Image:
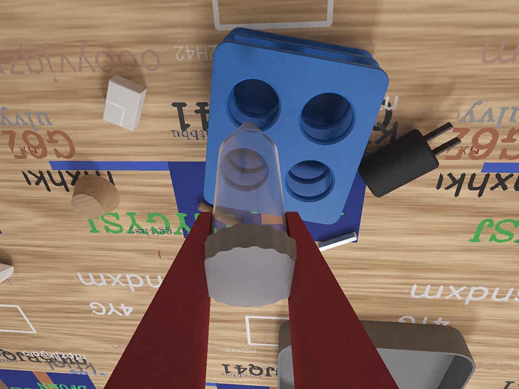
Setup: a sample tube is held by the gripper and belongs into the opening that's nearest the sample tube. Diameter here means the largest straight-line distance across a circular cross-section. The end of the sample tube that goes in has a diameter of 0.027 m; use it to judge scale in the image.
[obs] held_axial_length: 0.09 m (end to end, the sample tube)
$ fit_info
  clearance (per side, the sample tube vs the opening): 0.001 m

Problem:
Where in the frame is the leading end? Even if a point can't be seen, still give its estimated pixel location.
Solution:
[248, 127]
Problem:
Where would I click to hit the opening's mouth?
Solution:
[253, 106]
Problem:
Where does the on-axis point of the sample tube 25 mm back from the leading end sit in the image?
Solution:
[248, 156]
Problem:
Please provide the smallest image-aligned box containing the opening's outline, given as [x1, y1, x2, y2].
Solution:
[226, 79, 279, 130]
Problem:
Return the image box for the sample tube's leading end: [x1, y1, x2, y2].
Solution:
[241, 121, 254, 133]
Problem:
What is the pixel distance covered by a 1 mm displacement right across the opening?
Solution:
1.8
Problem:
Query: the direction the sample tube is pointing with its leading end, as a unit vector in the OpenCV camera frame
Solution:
[-0.03, -0.68, 0.73]
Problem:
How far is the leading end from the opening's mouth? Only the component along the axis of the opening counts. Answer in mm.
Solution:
19.9 mm
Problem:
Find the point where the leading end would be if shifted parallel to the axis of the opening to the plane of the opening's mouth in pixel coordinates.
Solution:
[252, 113]
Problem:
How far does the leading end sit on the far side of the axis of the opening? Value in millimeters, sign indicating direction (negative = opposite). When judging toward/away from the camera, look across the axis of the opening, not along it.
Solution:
3.9
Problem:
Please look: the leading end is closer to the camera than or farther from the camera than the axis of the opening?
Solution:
Farther
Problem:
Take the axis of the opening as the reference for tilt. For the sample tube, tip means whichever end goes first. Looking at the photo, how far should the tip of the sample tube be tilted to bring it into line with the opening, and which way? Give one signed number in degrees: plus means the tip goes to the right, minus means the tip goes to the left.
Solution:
8.6°
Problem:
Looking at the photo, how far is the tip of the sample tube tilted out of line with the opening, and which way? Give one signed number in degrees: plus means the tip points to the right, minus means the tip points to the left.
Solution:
-8.6°
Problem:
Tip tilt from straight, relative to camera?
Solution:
6.5° toward the camera.
